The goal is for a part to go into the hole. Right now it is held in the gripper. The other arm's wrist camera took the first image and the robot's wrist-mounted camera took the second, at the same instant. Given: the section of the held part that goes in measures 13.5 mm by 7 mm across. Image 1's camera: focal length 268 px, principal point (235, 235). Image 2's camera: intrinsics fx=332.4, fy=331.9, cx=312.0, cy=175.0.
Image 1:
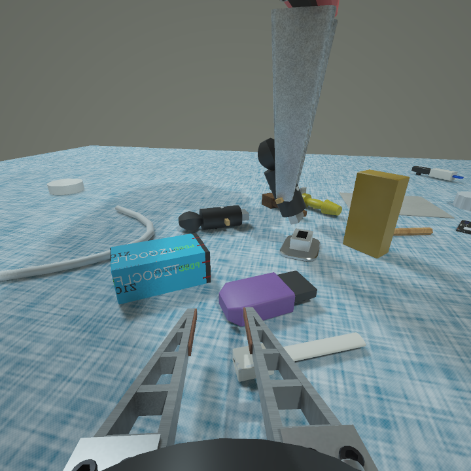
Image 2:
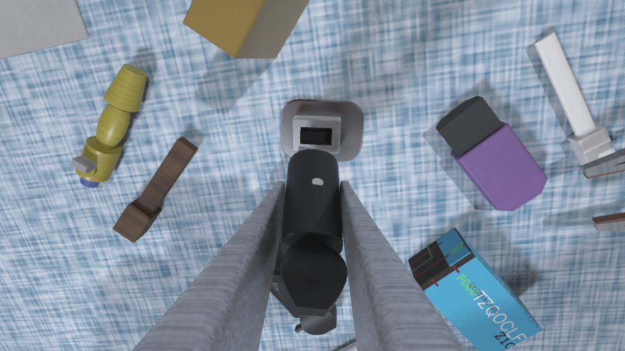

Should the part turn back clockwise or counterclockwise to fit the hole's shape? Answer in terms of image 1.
counterclockwise
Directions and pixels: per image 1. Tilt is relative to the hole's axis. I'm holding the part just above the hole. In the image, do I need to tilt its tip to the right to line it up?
No
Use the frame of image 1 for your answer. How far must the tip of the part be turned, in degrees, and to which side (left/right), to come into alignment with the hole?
26.1 degrees, left
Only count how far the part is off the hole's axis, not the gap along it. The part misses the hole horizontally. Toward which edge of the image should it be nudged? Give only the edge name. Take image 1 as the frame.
right
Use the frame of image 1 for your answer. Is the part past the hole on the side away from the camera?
Yes
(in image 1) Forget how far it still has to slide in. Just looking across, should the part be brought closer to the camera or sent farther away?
closer
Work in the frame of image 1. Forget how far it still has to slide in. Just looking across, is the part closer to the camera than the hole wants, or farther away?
farther away
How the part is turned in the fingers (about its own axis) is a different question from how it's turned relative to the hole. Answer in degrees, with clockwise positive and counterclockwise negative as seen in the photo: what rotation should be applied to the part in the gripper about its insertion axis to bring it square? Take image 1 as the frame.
-11.6°
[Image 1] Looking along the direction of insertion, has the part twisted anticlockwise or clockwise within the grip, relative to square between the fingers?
clockwise
